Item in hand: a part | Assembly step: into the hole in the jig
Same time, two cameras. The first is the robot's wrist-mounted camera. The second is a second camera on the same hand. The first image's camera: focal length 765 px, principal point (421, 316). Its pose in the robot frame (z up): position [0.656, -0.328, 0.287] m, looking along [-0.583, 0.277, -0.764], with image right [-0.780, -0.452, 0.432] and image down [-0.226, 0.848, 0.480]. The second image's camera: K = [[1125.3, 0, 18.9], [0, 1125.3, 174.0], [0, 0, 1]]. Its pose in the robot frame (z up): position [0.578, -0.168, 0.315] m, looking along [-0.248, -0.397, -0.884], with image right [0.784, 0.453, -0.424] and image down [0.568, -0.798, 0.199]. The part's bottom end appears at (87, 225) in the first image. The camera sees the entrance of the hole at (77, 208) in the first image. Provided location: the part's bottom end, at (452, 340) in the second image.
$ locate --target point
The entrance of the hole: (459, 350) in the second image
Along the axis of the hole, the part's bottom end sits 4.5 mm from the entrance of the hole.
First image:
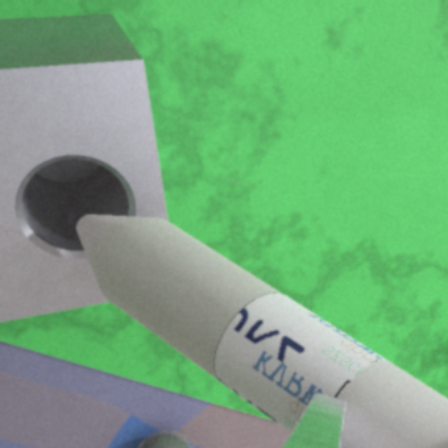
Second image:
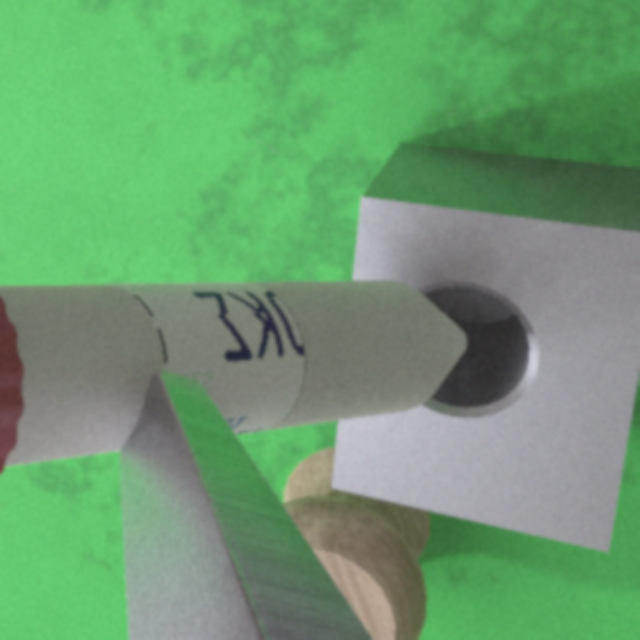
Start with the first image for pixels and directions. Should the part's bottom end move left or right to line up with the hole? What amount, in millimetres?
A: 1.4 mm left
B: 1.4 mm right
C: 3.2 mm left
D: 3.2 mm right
A
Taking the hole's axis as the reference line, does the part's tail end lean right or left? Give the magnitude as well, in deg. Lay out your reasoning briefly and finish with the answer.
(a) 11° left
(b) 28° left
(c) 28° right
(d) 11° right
Leading end at (87, 225)
50 mm back along its center line: (209, 308)
If it were straight, that would be at (108, 310)
The difference has a component of 101.5 px right
At about 4.39 px/mm, that's 101.5 / 4.39 = 23.1 mm
Its tail end leans asin(23.1 / 50) = 28° that way, so its leading end points left
Answer: c
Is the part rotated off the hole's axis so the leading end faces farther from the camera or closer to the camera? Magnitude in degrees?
12° closer
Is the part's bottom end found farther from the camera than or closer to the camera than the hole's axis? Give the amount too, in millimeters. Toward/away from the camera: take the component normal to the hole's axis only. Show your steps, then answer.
The first image: leading end at (87, 225), hole at (77, 208)
The second image: leading end at (452, 340), hole at (459, 350)
Let g be the gap along the axis, d the offset away from the first image's camera, and s the offset to the right in the first image
s ≈ 1.4 mm
In the first image it looks 4.9 mm out along the axis: 0.37 g + 0.93 d - 0.01 s = 4.9
In the second image it looks -1.6 mm out along the axis: 0.35 g - 0.93 d + 0.1 s = -1.6
Solving: g = 4.4 mm, d = 3.5 mm
Answer: 3.5 mm farther
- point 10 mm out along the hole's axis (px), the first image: (80, 222)
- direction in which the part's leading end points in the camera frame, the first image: [-0.79, -0.47, 0.40]
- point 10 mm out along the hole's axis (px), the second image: (455, 366)
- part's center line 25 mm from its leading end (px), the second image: (383, 346)
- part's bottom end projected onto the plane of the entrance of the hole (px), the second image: (454, 333)
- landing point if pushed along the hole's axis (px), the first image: (85, 219)
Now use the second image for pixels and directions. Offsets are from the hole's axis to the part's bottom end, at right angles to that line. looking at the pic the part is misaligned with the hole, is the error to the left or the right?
to the left
